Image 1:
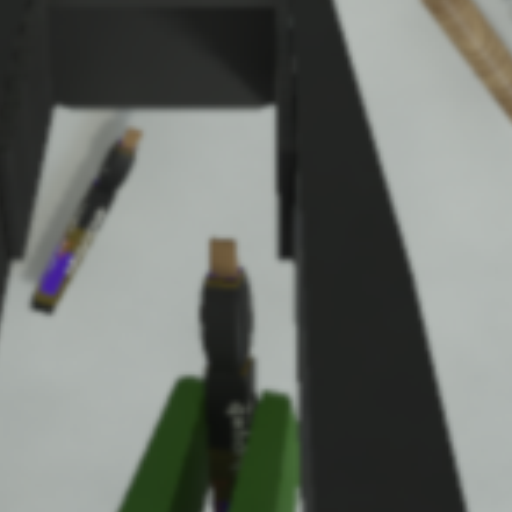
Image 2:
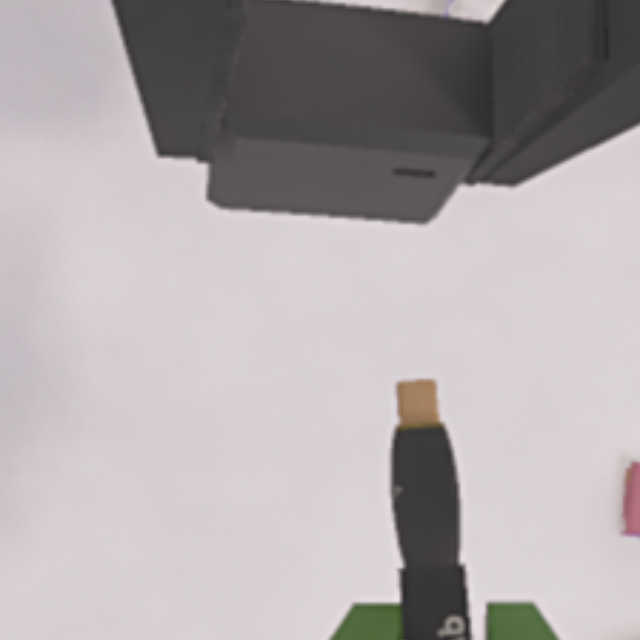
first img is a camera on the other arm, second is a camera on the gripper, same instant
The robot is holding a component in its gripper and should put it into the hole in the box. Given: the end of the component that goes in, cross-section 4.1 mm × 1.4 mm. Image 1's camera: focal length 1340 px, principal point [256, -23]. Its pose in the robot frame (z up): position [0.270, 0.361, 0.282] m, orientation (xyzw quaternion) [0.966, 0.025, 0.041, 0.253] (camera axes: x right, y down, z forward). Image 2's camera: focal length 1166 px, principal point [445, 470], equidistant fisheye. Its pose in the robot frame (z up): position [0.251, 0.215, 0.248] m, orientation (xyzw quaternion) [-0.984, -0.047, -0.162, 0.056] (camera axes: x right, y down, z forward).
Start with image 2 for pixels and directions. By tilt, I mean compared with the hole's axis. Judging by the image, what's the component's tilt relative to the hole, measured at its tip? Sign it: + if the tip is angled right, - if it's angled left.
-5°

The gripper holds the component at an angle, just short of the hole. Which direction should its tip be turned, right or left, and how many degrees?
Right, 5 degrees

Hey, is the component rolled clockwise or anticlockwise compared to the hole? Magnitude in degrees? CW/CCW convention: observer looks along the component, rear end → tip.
Can't tell exactly from this view: somewhere between 1 degree clockwise and 32 degrees anticlockwise. A closer look or another angle would help.

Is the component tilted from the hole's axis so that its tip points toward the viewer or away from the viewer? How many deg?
away, 9 degrees

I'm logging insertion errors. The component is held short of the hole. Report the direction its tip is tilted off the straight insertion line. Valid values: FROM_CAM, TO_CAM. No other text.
FROM_CAM

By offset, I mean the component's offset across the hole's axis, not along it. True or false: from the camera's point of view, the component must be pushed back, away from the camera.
True

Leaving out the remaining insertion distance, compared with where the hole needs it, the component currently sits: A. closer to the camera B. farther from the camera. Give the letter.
A

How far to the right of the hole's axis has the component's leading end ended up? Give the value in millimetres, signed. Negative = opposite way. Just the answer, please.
0

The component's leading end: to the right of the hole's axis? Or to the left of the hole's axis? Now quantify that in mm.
0 mm

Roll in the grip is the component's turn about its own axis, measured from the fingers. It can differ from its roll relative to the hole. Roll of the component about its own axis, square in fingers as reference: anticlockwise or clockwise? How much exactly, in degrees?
Can't tell exactly from this view: probably between 28 degrees clockwise and 5 degrees anticlockwise. A closer look or another angle would help.
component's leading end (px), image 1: [222, 240]
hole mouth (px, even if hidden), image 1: [222, 89]
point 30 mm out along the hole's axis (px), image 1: [224, 271]
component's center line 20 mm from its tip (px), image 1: [229, 366]
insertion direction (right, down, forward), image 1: [0.00, -0.89, -0.45]
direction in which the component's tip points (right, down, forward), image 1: [-0.04, -0.96, -0.29]
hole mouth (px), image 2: [414, 173]
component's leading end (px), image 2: [415, 382]
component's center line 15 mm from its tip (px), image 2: [428, 527]
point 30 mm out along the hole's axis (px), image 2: [413, 450]
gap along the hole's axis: 23 mm
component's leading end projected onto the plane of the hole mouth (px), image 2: [416, 167]
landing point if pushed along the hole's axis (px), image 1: [220, 96]
